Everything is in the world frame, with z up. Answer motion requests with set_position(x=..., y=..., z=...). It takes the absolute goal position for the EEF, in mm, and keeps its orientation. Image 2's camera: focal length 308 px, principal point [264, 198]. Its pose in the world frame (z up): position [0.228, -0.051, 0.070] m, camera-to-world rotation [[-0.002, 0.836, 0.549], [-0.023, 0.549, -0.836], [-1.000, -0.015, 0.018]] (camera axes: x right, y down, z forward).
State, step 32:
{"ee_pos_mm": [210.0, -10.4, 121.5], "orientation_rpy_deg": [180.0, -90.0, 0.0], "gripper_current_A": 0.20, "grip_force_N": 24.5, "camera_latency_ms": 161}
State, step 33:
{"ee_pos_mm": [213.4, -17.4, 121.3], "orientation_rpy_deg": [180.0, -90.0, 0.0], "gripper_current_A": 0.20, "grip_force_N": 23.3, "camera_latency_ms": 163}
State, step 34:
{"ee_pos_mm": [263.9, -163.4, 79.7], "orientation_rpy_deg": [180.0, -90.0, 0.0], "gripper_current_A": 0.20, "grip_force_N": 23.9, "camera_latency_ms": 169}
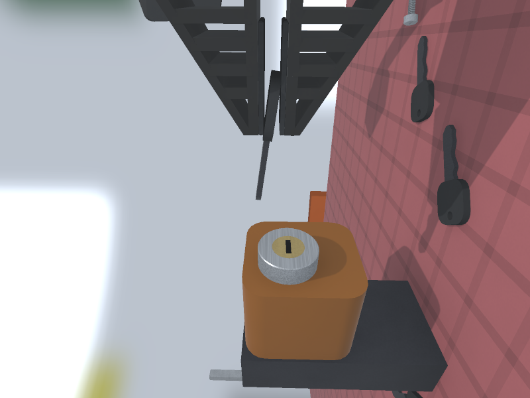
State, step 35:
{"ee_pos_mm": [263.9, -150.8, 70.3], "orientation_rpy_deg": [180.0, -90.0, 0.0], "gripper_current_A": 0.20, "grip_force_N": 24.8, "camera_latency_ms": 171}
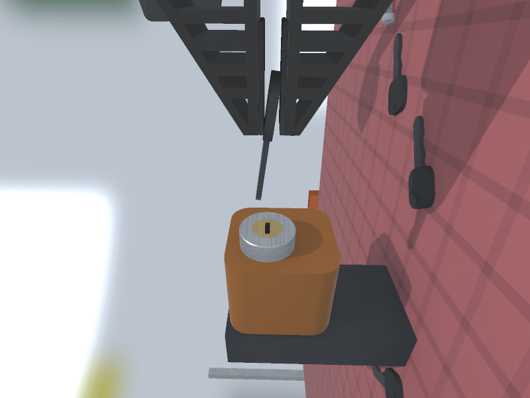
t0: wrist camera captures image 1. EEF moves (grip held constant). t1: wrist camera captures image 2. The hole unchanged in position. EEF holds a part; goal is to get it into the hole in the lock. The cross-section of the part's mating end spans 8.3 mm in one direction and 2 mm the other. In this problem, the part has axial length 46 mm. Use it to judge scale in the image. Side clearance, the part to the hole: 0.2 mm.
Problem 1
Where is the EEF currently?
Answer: [263.9, -150.8, 70.3]
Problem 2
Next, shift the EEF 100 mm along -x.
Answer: set_position(x=163.9, y=-150.8, z=70.3)
